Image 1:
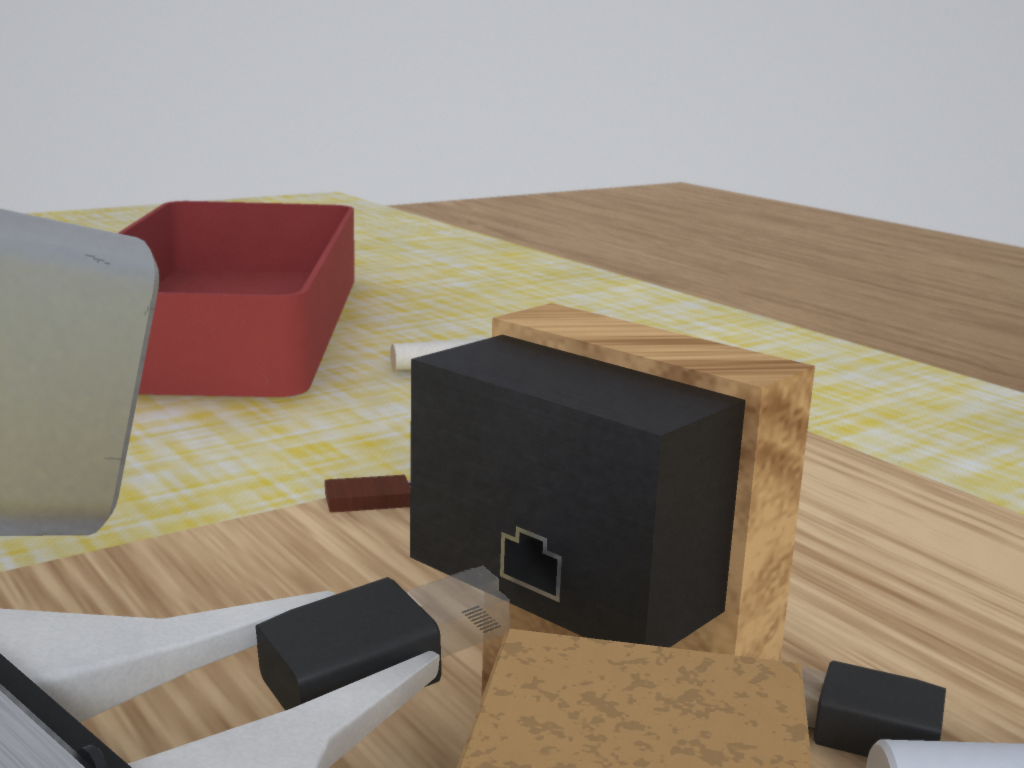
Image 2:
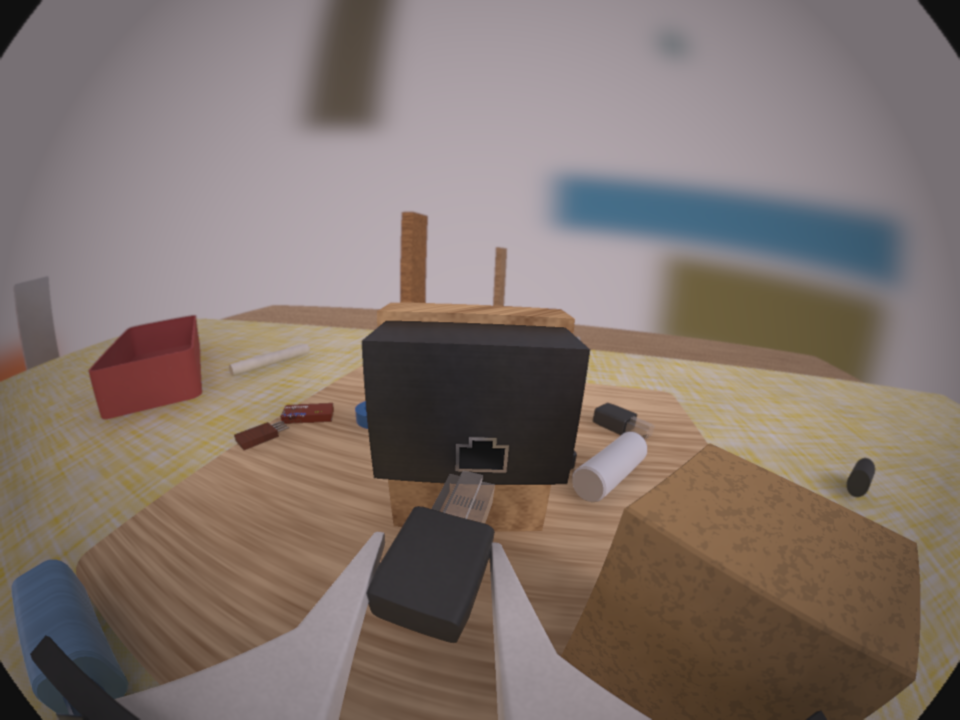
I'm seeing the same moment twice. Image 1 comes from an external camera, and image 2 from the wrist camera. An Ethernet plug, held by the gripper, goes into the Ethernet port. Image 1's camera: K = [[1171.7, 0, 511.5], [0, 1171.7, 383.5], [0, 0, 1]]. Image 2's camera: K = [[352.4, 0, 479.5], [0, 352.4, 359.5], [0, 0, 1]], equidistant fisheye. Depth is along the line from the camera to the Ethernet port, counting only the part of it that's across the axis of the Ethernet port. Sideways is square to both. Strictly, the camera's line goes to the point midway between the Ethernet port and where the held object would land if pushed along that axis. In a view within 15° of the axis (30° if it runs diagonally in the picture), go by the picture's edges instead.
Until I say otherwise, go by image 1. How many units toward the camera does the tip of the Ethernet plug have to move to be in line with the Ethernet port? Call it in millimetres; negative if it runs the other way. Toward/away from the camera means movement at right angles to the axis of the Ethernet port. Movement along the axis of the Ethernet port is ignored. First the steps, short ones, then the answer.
Image 1: tip at [492, 598], Ethernet port at [530, 566]
Image 2: tip at [471, 488], Ethernet port at [481, 458]
Let g be the gap along the axis, d the offset away from image 1's camera, and s the offset downward in image 1
s ≈ 2.1 mm
In image 1 it looks 8.3 mm out along the axis: 0.72 g + 0.69 d = 8.3
In image 2 it looks -2.8 mm across the axis (right is positive): -0.83 d + 0.56 s = -2.8
Solving: g = 6.9 mm, d = 4.8 mm
Answer: 4.8

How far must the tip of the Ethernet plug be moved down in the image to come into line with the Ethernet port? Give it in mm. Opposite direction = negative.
-2.1

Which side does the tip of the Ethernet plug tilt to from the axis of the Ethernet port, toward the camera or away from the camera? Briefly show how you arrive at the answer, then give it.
If it were straight, the Ethernet plug would be seen about 49° from end-on
It's seen about 64° from end-on
Its back end leans 64 - 49 = 15° away from the camera, so its tip points toward the camera
Answer: Toward

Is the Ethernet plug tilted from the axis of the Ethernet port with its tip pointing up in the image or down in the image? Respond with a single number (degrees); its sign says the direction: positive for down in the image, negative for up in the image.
6

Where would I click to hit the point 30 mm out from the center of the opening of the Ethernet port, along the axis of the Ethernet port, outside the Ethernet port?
[404, 628]

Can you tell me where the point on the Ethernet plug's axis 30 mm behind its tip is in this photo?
[332, 657]

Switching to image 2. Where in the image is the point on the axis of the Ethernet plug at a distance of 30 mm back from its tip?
[428, 583]

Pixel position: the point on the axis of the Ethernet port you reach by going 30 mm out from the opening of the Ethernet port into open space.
[484, 541]

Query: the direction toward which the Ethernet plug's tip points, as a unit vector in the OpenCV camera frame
[0.26, -0.36, 0.90]

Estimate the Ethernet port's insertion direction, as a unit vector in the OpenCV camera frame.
[-0.01, -0.30, 0.95]

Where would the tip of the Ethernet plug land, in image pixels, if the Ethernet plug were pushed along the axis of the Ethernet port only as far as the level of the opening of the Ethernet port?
[471, 472]

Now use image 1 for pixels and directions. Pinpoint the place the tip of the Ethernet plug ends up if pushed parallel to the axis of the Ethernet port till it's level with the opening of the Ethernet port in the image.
[518, 585]
